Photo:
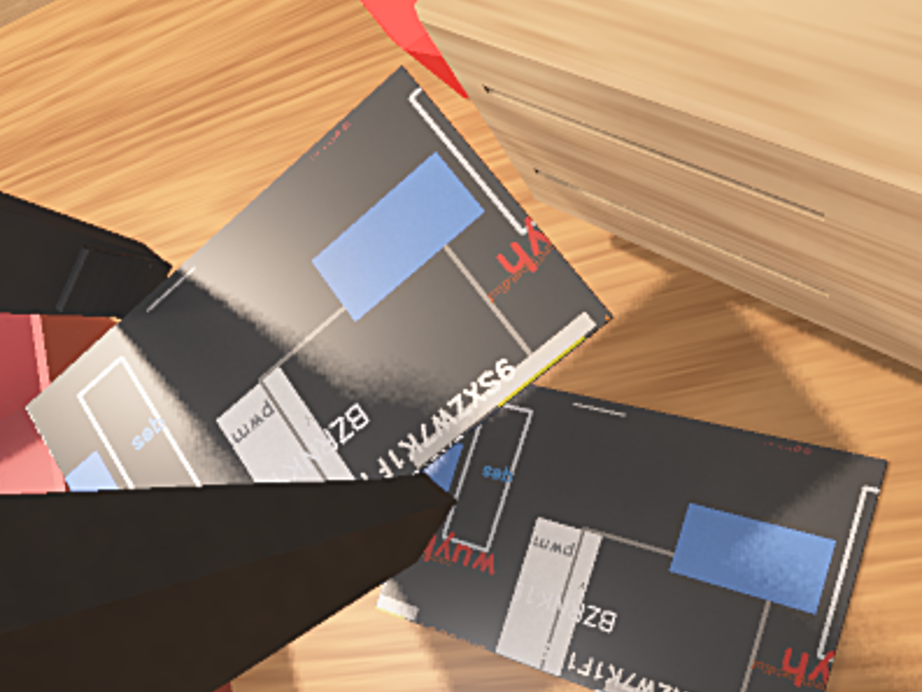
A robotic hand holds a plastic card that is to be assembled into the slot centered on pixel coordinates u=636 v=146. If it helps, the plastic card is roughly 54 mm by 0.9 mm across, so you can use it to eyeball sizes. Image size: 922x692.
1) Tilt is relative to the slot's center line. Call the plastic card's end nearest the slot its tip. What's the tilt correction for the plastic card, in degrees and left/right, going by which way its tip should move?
18.0° left

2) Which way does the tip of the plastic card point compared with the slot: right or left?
Right

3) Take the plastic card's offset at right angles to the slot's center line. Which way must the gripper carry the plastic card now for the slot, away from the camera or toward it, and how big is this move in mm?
Toward the camera, 9.5 mm.

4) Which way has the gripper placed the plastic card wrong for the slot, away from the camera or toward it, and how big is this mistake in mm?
Away from the camera, 9.5 mm.

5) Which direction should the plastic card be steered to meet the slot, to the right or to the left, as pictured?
It should be steered to the right.

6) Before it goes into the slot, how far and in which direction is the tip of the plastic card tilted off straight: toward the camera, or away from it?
9.8° toward the camera

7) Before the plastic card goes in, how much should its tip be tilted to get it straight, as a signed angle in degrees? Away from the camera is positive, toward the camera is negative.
+9.8°

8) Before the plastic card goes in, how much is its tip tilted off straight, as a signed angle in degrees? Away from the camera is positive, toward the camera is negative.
-9.8°
